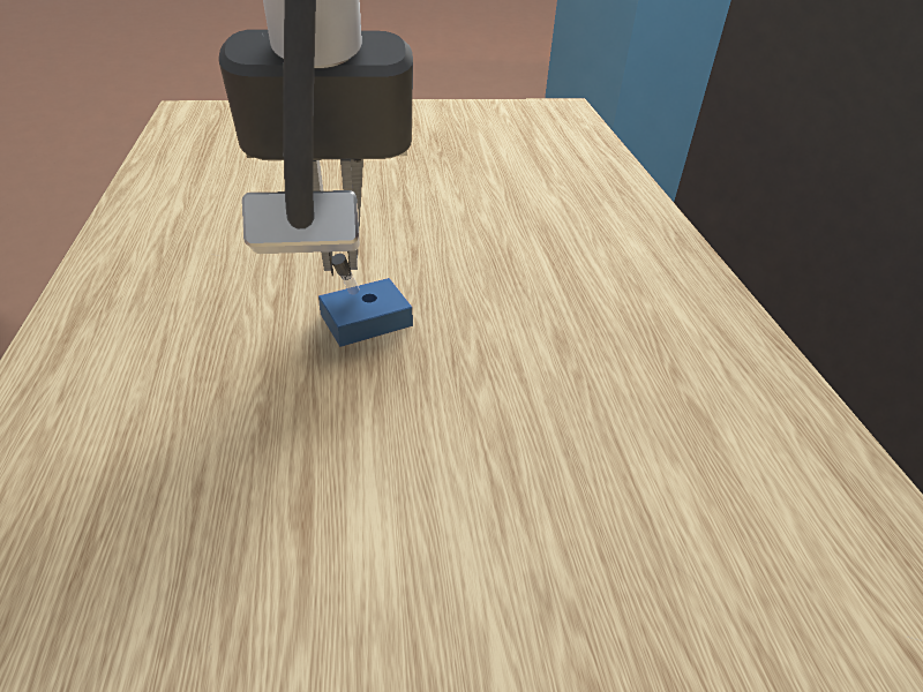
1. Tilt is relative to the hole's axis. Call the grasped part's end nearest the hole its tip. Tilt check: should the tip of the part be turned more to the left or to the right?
left
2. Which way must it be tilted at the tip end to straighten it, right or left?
left
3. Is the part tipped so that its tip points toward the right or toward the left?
Its tip points toward the right.
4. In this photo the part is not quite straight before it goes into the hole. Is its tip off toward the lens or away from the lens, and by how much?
Away from the lens, 15°
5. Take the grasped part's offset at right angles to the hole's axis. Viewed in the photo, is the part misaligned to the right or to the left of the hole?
Left
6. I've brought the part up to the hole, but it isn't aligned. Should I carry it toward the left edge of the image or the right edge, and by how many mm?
The right edge, 10.9 mm
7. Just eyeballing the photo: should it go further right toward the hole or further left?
It should go further right.
